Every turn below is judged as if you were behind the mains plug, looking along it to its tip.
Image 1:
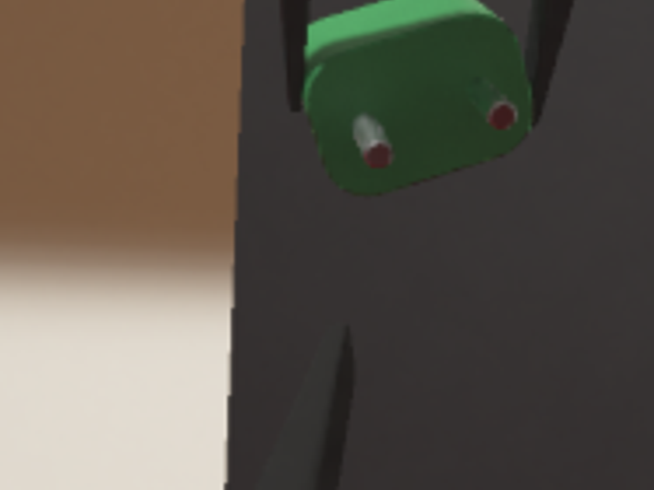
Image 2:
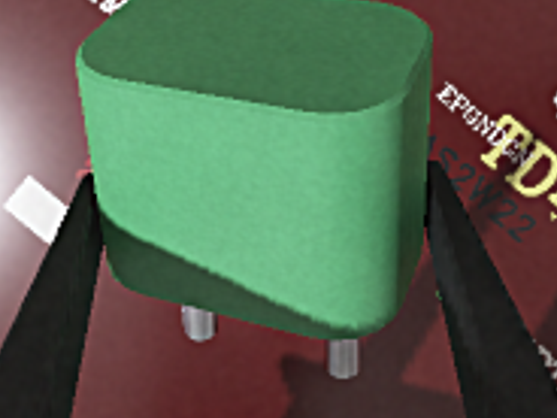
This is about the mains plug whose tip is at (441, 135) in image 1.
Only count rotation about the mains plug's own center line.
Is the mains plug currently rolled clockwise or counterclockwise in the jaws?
Clockwise

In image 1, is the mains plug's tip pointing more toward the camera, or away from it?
Toward
